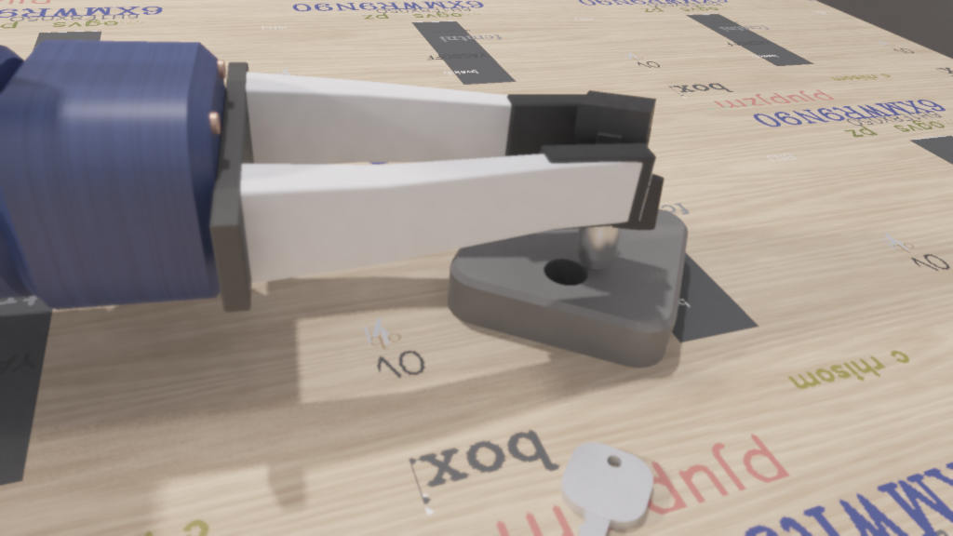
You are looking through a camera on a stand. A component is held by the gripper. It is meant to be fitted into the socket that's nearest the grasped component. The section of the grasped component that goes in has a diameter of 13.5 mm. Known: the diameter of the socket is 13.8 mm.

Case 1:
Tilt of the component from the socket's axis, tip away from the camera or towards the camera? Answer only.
towards

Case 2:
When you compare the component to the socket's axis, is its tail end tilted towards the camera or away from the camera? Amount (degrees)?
away, 10 deg

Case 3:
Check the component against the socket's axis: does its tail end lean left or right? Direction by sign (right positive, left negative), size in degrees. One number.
-3

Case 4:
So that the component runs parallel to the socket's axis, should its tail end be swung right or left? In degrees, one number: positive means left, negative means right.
-3

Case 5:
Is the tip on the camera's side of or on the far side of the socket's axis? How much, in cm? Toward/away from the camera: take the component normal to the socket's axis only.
far side, 0.62 cm

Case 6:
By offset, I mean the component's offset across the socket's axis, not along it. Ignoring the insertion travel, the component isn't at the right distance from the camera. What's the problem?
It's too far from the camera.
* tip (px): [594, 263]
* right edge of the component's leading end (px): [607, 265]
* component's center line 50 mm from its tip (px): [616, 113]
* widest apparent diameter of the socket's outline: 42 px
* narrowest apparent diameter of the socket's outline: 24 px
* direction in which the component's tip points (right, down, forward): [-0.06, 0.89, 0.44]
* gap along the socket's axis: 0.13 cm
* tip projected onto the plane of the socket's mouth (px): [593, 266]
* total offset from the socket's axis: 1.06 cm
